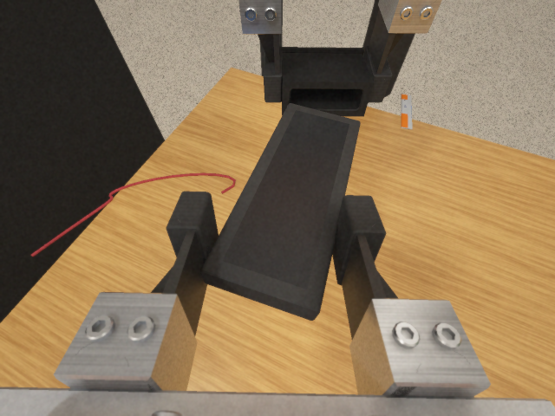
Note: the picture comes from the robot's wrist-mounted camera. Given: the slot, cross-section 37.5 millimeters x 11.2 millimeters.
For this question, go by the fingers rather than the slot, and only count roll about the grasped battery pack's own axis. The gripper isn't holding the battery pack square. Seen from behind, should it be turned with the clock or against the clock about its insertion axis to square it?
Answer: It should be turned against the clock.

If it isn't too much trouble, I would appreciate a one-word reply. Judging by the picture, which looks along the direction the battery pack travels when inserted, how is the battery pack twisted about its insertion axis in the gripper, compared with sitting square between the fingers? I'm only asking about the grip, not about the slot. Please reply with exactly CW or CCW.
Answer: CW

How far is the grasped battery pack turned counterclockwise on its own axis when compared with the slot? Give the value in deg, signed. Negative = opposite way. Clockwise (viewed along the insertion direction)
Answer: -5

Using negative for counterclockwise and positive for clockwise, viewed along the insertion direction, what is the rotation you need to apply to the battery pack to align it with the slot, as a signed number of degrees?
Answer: -5°

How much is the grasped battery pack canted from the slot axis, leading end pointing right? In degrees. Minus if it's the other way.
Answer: 16

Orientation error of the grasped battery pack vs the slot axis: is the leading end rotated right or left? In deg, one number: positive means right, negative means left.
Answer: 16

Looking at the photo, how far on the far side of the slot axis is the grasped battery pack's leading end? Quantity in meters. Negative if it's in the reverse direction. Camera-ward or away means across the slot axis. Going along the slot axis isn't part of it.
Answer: 0.002
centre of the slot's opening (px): (325, 100)
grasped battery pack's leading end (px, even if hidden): (322, 120)
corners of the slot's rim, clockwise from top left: (290, 89), (363, 90), (358, 110), (289, 109)
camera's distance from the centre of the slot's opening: 15.6 cm
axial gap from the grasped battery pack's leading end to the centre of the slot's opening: 0.015 m
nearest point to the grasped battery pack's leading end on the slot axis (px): (328, 116)
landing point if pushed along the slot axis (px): (319, 104)
